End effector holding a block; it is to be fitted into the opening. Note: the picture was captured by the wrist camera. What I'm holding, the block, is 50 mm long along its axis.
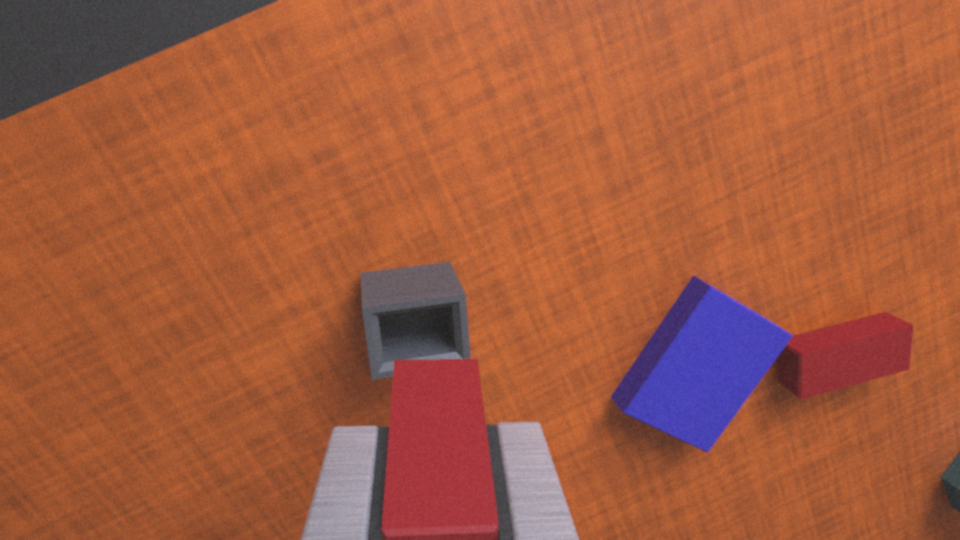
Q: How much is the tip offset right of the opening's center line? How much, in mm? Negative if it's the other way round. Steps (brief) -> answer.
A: Tip at (435, 379), opening at (418, 337)
Gap along the axis ≈ 28.9 mm
Pushed straight in, it lands at (423, 330)
Its miss has a component of 6.0 px right
Scale that way ≈ 3.47 px/mm
Offset = 6.0 / 3.47 = 1.7 mm
Final answer: +1.7

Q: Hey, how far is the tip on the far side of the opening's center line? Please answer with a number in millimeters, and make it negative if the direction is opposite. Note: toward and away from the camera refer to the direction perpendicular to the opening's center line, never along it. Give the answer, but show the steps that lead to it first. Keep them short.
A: Tip at (435, 379), opening at (418, 337)
Gap along the axis ≈ 28.9 mm
Pushed straight in, it lands at (423, 330)
Its miss has a component of 5.2 px towards the camera
Scale that way ≈ 3.12 px/mm
Offset = 5.2 / 3.12 = 1.7 mm
Final answer: -1.7

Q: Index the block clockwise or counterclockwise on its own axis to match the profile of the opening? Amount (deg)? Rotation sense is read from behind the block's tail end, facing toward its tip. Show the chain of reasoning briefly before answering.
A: Across its tip, its midline runs from (398, 380) to (472, 378)
Matched to the opening, that would run from (398, 382) to (472, 376)
So it's rolled about 5° clockwise
Final answer: counterclockwise, 5°

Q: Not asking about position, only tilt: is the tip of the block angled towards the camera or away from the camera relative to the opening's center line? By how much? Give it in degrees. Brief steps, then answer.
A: If it were straight, the block would be seen about 30° from end-on
It's seen about 38° from end-on
Its tail end leans 38 - 30 = 8° away from the camera, so its tip points towards the camera
Final answer: towards, 8°

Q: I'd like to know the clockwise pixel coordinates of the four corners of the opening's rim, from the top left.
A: (378, 318), (453, 308), (456, 354), (384, 365)

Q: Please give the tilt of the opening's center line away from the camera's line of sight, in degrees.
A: 26°

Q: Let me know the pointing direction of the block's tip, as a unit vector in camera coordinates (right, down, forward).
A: [-0.08, -0.46, 0.89]

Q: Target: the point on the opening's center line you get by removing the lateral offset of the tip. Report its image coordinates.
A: (430, 387)

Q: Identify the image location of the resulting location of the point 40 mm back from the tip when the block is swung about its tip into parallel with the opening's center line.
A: (463, 485)
